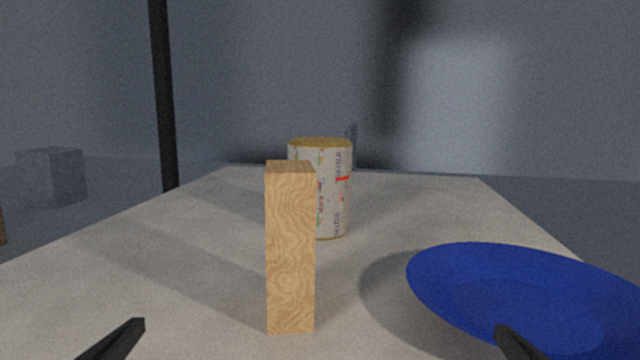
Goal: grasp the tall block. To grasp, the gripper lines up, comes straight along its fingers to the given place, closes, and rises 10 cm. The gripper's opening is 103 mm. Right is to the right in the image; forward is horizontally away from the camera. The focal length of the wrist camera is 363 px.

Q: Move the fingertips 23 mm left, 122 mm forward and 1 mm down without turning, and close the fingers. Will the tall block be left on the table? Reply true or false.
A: true

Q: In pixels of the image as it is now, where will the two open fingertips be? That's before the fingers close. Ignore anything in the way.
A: [200, 206] and [365, 210]

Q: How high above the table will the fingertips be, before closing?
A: 89 mm

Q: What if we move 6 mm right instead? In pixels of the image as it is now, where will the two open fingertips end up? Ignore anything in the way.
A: [166, 324] and [514, 331]

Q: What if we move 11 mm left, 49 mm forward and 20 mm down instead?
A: [175, 295] and [409, 300]

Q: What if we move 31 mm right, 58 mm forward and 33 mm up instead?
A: [273, 177] and [511, 181]
